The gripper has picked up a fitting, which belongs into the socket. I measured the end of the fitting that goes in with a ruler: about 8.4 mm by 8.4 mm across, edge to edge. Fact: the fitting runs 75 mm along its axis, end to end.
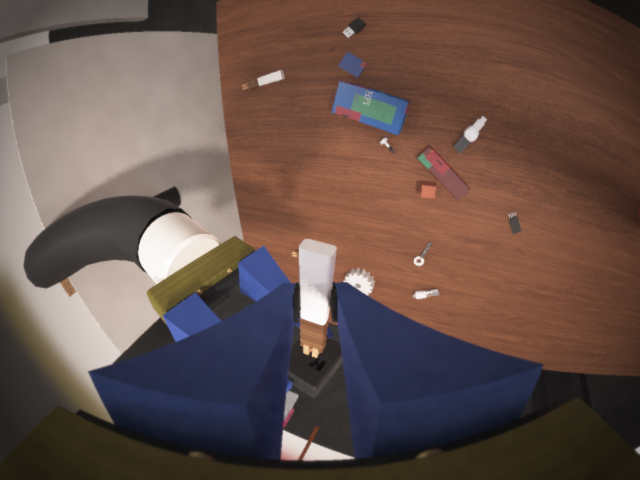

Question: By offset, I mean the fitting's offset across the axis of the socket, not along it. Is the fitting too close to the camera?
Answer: Yes.
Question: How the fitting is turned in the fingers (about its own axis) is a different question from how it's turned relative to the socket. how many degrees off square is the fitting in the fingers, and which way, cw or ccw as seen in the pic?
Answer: 22° cw
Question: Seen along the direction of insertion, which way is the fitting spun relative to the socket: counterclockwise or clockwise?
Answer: It's spun counterclockwise.
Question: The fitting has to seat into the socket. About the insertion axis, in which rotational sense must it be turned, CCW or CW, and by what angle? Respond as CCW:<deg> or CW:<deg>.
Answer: CW:13
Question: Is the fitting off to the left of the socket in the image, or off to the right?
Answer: It's off to the left.
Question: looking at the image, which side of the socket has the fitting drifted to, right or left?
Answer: left
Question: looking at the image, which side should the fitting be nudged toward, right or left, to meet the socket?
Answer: right
